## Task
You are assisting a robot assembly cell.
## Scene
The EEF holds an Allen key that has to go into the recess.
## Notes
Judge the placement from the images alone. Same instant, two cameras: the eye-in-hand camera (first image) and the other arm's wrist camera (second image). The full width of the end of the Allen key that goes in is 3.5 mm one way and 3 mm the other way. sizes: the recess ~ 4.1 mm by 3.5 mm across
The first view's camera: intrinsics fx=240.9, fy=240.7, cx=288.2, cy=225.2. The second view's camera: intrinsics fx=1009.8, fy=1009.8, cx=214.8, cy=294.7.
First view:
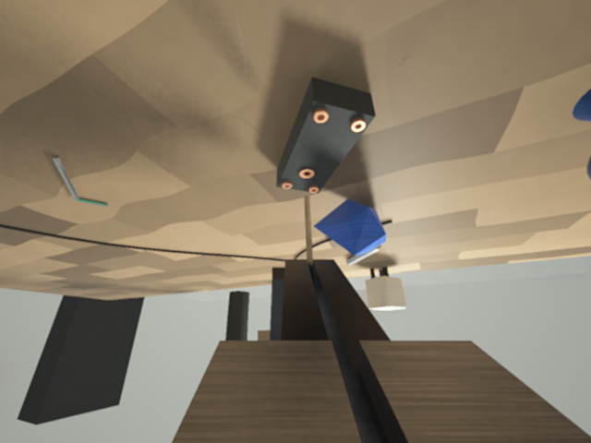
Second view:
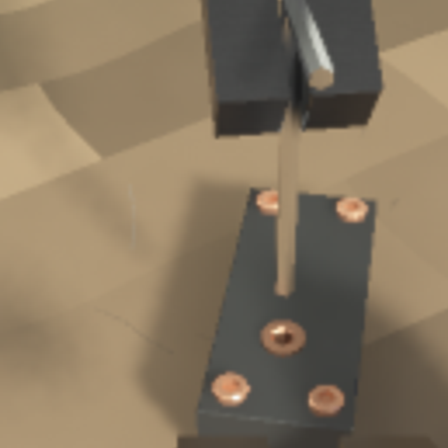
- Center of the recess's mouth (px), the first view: (306, 173)
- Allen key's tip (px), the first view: (306, 196)
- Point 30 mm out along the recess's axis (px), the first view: (308, 220)
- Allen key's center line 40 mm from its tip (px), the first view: (310, 266)
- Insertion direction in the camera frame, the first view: [0.00, -0.91, 0.41]
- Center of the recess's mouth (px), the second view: (283, 336)
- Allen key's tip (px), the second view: (284, 290)
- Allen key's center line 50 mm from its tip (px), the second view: (292, 48)
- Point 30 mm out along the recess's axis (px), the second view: (287, 220)
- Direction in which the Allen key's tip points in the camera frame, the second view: [0.02, 0.72, 0.70]
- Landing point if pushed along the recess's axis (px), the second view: (282, 342)
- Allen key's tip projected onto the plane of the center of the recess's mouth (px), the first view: (306, 175)

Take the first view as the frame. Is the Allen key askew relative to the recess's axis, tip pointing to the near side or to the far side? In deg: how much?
Far side, 1°

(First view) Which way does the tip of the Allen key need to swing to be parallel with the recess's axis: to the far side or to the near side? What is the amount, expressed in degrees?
Near side, 1°

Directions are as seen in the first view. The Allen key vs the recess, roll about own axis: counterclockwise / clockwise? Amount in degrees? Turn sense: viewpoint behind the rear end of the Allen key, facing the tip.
Unclear from this view: probably between 33° clockwise and 25° counterclockwise. A closer look or another angle would help.
